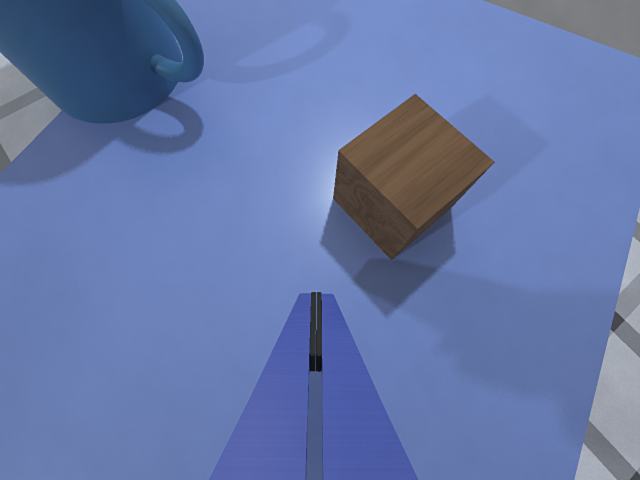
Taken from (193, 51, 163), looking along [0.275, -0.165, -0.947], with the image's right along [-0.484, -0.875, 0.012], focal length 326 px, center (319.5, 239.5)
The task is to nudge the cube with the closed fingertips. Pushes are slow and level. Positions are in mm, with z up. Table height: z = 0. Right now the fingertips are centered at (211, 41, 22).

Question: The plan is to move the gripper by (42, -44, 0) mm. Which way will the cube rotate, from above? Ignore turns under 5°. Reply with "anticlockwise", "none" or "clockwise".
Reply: clockwise

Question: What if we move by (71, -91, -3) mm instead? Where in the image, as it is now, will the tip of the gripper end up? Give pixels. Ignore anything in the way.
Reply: (399, 104)

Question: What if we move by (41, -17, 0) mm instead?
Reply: (307, 205)

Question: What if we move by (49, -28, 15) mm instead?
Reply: (318, 166)
